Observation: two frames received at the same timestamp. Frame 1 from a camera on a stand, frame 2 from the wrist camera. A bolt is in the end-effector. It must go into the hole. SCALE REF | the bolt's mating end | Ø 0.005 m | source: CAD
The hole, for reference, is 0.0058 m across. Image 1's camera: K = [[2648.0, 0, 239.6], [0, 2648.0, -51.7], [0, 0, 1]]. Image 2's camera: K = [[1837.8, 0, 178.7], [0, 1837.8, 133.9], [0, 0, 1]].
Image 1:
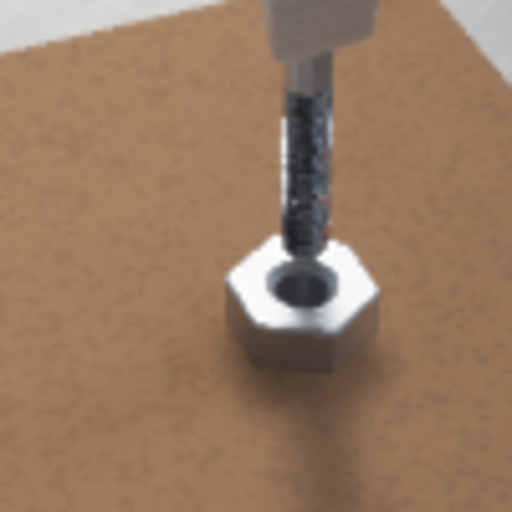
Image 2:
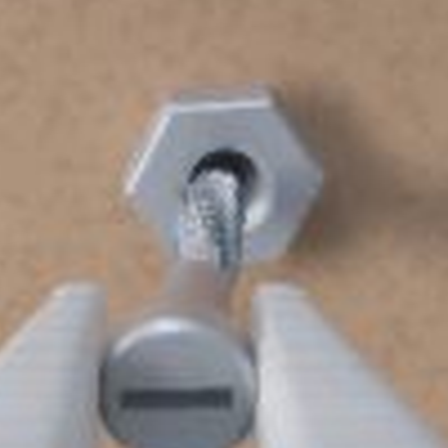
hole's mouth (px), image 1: [302, 283]
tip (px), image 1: [304, 246]
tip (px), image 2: [216, 200]
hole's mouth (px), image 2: [225, 187]
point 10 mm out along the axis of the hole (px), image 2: [228, 231]
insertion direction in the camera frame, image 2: [0.00, -0.30, 0.96]
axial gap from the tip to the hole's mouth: 4.1 mm
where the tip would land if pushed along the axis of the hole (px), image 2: [215, 183]
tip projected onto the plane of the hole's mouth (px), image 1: [303, 277]
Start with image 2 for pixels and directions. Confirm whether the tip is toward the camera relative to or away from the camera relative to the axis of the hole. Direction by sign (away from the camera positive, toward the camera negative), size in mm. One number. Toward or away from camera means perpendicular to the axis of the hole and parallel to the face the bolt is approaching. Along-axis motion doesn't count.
-0.5
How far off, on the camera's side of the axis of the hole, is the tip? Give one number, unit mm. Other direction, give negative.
0.5
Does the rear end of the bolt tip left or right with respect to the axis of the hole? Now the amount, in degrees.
left, 4.6°
